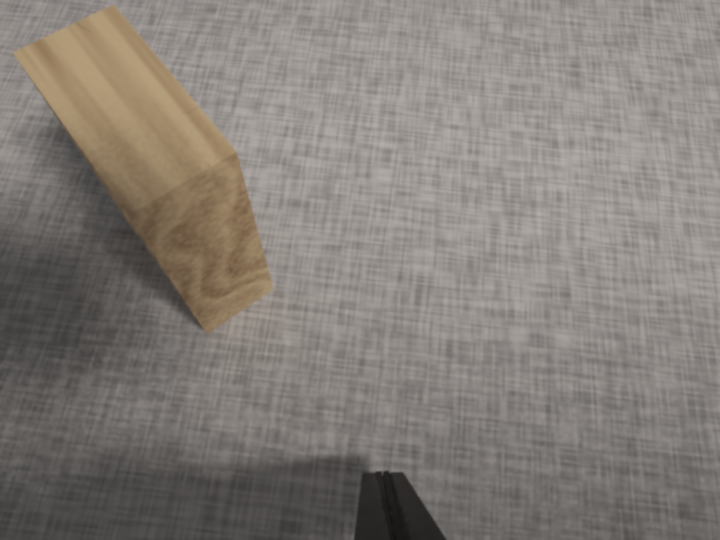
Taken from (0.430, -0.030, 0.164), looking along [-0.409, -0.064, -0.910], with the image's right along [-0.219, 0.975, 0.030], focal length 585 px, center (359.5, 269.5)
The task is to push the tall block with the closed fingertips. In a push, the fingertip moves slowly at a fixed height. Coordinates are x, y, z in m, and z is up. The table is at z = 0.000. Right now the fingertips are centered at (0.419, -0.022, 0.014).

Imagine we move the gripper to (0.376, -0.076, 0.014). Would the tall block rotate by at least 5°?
No.

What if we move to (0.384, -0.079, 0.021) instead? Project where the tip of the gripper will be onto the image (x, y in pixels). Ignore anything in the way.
(196, 300)

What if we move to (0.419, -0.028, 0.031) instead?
(359, 481)

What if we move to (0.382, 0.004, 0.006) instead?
(499, 377)

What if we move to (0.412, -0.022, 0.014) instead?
(388, 462)
